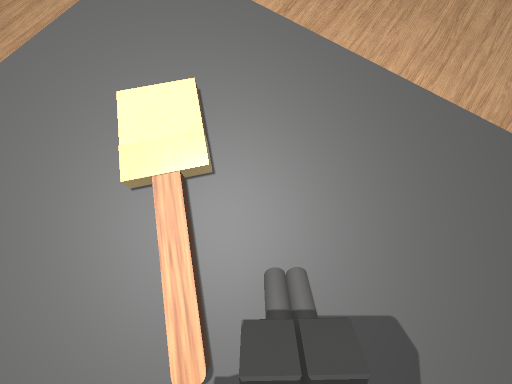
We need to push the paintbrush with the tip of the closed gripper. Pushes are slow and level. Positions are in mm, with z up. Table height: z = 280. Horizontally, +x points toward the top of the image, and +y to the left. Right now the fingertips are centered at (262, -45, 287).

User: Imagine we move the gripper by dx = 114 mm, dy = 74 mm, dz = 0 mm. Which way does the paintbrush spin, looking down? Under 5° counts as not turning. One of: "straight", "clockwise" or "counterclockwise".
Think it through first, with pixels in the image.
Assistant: The push goes from (284, 278) to (177, 111).
In the image, it goes mostly up.
The center of mass is at (168, 176).
The push's line passes right of the center of mass.
Pushing up, right of the center of mass, turns it counterclockwise.
Answer: counterclockwise
